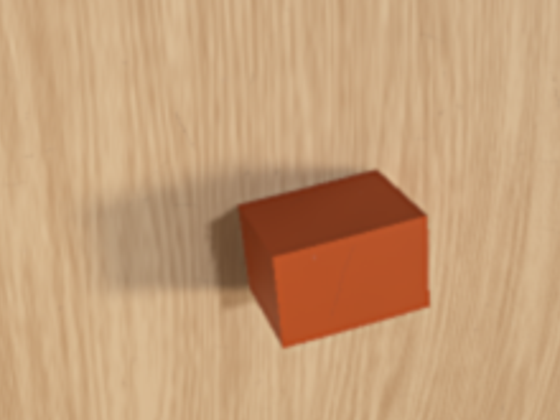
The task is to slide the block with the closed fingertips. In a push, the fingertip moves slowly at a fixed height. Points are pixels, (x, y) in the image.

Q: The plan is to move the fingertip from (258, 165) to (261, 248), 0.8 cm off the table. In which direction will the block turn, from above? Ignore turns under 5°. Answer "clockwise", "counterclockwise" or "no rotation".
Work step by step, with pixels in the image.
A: In the image, it goes mostly down.
The center of mass is at (333, 255). Projected to the push's height, it's at (320, 238).
The push's line passes left of the center of mass.
Pushing down, left of the center of mass, turns it counterclockwise.
Answer: counterclockwise
